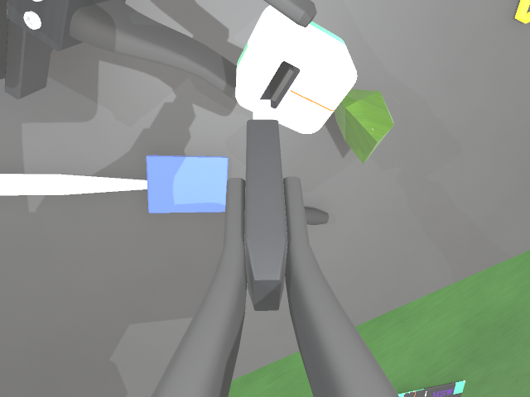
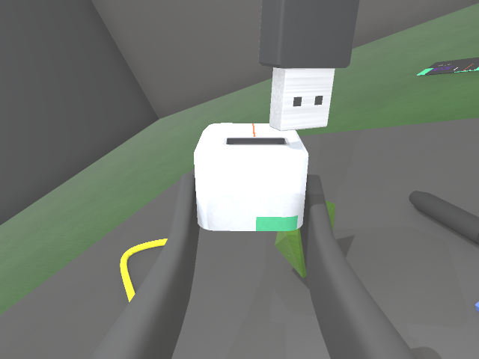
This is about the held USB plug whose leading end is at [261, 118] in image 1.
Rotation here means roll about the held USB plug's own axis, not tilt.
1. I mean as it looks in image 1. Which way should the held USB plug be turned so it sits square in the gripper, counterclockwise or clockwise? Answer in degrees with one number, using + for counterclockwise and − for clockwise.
0
